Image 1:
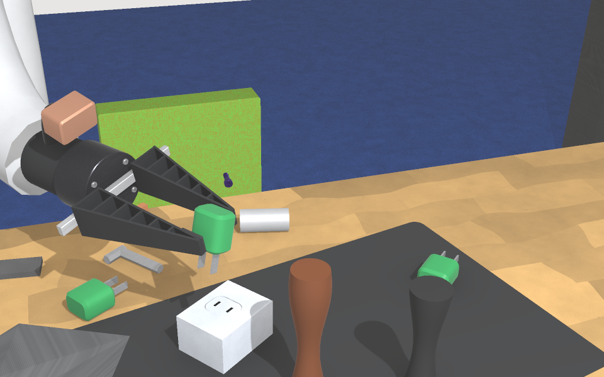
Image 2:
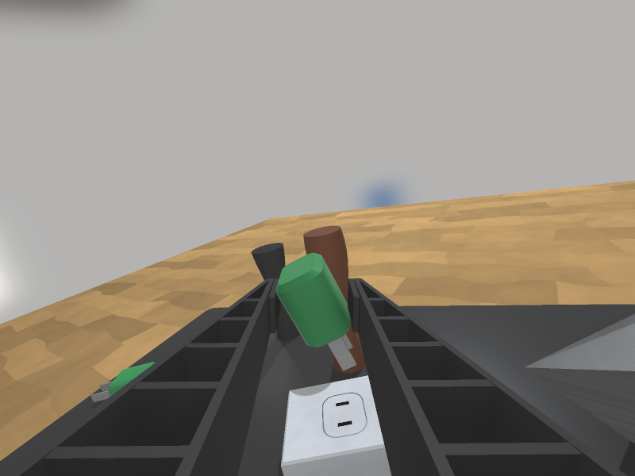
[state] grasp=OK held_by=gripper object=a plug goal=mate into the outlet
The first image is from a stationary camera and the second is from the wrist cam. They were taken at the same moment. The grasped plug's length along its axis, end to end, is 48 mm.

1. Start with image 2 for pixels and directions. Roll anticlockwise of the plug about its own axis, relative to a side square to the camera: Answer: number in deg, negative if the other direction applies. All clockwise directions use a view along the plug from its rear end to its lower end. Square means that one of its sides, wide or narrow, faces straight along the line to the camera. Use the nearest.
-12

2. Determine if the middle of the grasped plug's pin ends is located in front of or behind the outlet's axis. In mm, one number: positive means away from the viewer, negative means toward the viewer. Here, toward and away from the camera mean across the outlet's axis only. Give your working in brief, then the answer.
Image 2: lower end at (348, 358), outlet at (343, 413)
Image 1: lower end at (207, 270), outlet at (223, 306)
Let g be the gap along the axis, d the offset away from image 2's camera, and s the offset to the right in image 2
s ≈ 7.9 mm
In image 2 it looks 20.3 mm out along the axis: 0.73 g + 0.68 d - 0.02 s = 20.3
In image 1 it looks 27.5 mm out along the axis: 0.8 g - 0.38 d - 0.46 s = 27.5
Solving: g = 35.2 mm, d = -7.7 mm
Final answer: -7.7

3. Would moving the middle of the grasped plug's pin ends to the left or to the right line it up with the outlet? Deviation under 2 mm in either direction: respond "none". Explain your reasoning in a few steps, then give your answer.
Lower end at (348, 358), outlet at (343, 413)
Gap along the axis ≈ 35.4 mm
Pushed straight in, it lands at (362, 422)
Its miss has a component of 16.2 px to the right
Scale that way ≈ 2.06 px/mm
Offset = 16.2 / 2.06 = 7.9 mm
Final answer: left

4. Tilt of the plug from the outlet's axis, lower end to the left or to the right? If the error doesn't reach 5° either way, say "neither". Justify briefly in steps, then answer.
Lower end at (348, 358)
30 mm back along its center line: (317, 303)
If it were straight, that would be at (335, 297)
The difference has a component of 18.4 px to the left
At about 2.36 px/mm, that's 18.4 / 2.36 = 7.8 mm
Its rear end leans asin(7.8 / 30) = 15° that way, so its lower end points to the right
Final answer: right

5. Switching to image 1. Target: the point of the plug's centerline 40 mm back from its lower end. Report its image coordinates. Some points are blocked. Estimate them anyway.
(214, 220)

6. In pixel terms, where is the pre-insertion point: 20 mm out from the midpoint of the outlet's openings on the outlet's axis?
(222, 285)

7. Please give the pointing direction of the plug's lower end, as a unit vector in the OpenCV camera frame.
[-0.16, 0.95, 0.27]

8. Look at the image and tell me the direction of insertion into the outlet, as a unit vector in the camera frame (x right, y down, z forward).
[-0.02, 0.88, 0.48]

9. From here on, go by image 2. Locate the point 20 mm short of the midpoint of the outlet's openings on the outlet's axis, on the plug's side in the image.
(335, 379)

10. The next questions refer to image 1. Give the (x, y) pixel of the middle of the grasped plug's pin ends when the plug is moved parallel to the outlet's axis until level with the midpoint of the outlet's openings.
(209, 308)

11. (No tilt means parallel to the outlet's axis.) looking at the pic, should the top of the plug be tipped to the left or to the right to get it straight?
left

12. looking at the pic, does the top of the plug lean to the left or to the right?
right
